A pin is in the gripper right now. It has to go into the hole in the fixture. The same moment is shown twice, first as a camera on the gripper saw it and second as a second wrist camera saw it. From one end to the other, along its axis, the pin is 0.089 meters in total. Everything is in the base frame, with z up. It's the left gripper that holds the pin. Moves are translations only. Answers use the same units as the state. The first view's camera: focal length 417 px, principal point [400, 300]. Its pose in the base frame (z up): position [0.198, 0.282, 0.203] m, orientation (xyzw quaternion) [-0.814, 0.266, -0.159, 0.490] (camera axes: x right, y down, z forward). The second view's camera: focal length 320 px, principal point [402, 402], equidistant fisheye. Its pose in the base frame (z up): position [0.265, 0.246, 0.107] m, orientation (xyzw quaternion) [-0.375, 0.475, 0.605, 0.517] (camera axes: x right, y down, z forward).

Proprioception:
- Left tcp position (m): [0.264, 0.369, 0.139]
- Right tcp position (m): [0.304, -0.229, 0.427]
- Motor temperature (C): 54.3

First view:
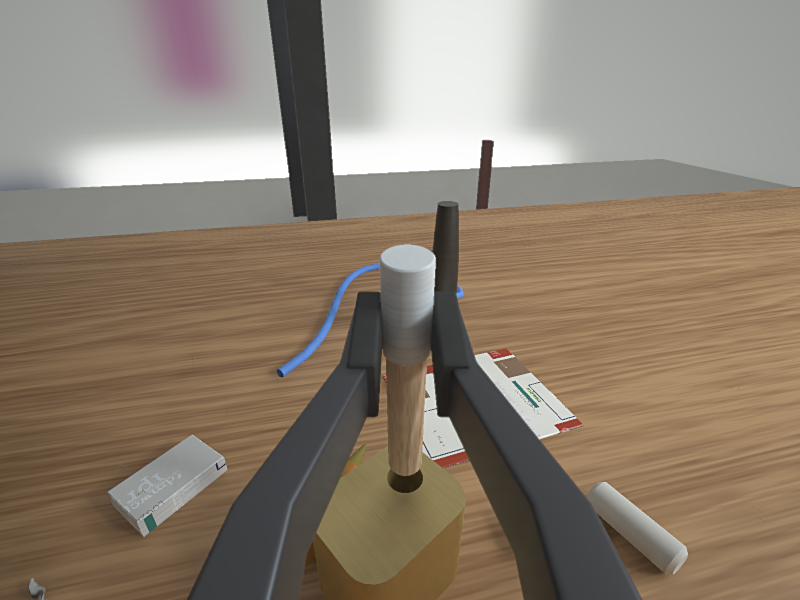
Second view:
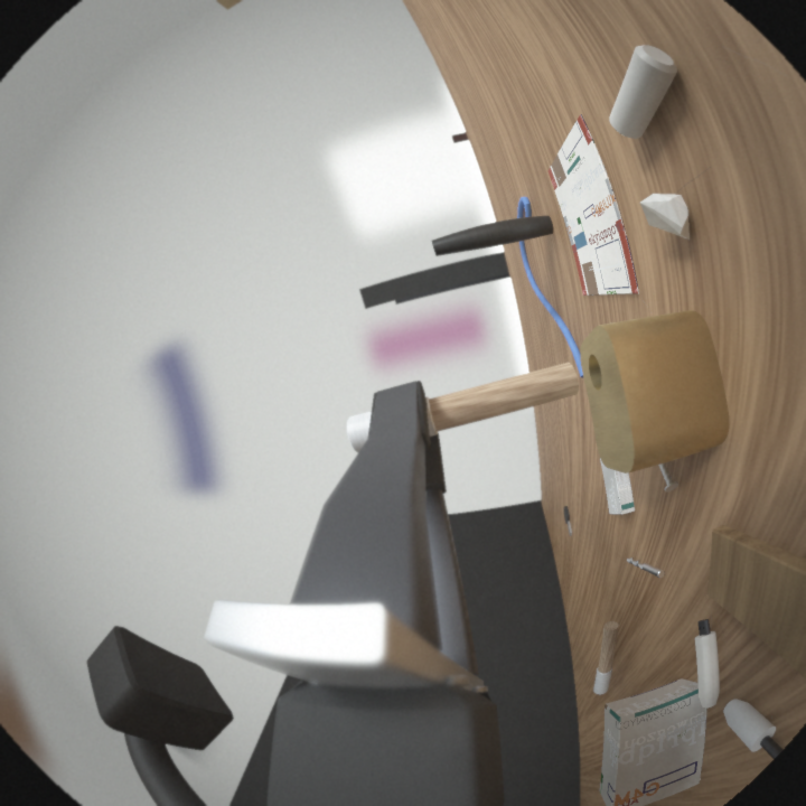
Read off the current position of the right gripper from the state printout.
[0.304, -0.229, 0.427]
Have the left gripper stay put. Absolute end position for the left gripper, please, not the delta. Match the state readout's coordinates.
[0.264, 0.369, 0.139]
